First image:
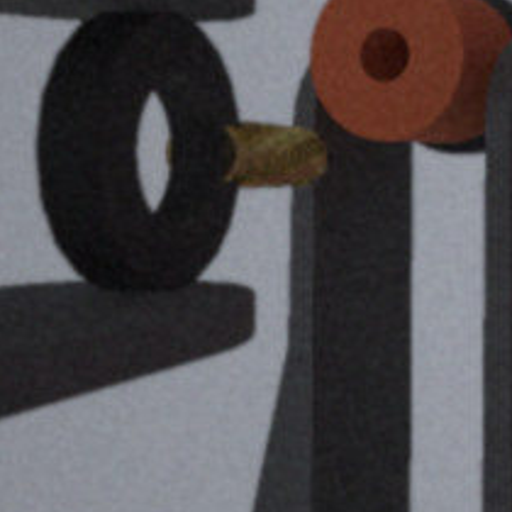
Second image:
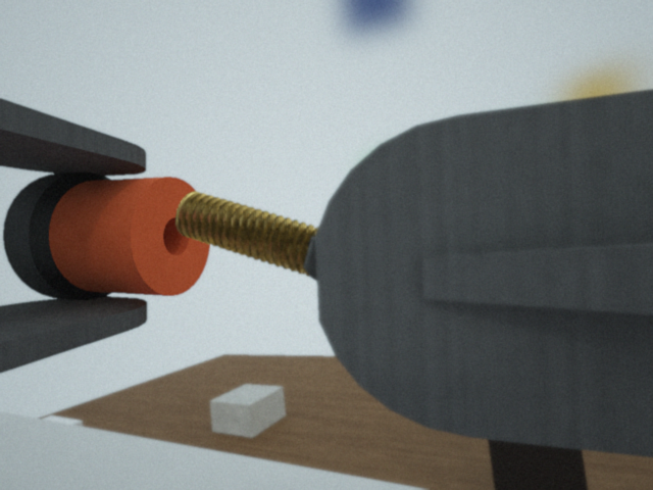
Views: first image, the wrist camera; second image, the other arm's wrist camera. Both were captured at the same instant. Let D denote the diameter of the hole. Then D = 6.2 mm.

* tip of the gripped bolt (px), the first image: (298, 156)
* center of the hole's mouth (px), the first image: (384, 54)
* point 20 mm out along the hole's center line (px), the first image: (261, 29)
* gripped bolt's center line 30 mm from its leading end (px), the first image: (125, 150)
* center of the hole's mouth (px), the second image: (176, 236)
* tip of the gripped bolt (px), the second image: (190, 213)
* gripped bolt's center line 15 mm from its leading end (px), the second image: (300, 247)
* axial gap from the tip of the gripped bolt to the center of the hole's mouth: 10.9 mm
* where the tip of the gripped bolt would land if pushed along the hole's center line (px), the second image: (119, 214)
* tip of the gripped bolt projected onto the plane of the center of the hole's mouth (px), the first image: (361, 156)

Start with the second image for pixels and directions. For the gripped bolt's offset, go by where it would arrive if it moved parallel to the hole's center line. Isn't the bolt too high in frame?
Yes

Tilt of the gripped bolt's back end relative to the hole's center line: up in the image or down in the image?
down

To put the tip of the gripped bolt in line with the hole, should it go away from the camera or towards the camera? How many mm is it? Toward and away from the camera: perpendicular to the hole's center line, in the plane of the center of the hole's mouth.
away, 11.3 mm

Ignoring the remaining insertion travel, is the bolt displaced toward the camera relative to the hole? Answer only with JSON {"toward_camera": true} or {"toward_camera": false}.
{"toward_camera": true}

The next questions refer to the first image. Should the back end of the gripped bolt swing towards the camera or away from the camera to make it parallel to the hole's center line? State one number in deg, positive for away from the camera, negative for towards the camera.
15.5

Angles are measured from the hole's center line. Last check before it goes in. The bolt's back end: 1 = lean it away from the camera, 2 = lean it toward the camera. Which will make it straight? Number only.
1

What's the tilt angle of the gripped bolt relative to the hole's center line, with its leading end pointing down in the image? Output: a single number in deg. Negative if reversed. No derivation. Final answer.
2.3

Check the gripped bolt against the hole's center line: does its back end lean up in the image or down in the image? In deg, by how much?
up, 2.3°
